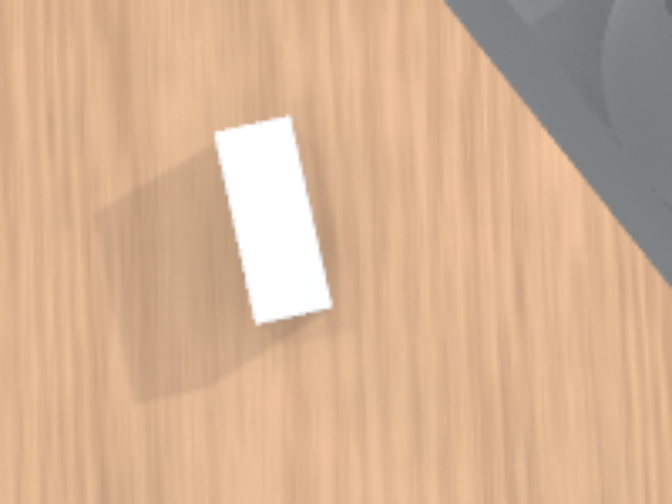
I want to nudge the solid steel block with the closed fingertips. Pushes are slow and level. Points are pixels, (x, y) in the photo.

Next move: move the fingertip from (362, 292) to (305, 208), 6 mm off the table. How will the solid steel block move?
It slides along with almost no turn.
